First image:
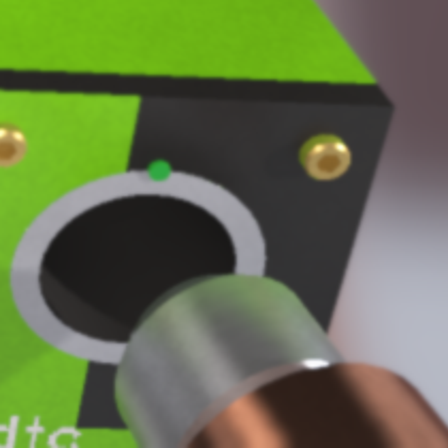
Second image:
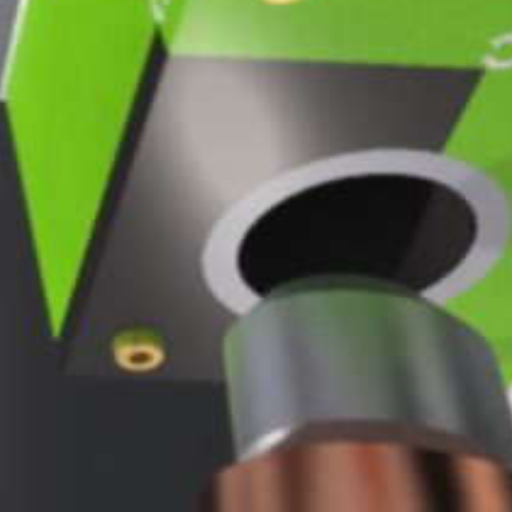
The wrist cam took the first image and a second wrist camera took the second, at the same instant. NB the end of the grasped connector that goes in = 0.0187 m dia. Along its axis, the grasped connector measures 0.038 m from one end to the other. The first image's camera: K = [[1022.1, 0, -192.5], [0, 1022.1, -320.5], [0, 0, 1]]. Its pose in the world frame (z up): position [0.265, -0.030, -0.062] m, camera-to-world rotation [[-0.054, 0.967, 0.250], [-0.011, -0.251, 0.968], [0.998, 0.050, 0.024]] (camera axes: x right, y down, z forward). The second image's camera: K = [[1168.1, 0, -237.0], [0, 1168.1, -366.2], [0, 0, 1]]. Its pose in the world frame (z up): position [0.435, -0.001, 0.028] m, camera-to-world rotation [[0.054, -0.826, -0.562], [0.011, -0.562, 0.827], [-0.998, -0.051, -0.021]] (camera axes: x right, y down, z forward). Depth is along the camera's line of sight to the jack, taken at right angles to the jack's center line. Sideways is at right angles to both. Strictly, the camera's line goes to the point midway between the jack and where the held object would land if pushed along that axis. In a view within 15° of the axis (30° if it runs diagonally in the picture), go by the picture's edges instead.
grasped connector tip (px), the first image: [195, 334]
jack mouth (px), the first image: [137, 270]
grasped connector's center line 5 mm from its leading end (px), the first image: [227, 384]
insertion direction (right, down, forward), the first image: [-0.01, -0.32, 0.95]
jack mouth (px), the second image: [355, 246]
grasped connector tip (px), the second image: [348, 322]
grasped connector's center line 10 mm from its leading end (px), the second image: [379, 469]
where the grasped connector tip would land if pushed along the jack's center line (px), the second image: [315, 243]
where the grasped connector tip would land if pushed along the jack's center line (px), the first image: [171, 273]

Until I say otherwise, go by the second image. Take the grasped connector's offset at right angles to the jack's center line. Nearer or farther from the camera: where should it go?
farther

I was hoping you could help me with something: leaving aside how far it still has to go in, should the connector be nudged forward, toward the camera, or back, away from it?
back

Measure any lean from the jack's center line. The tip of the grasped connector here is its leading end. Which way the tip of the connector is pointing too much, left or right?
It points too much to the right.
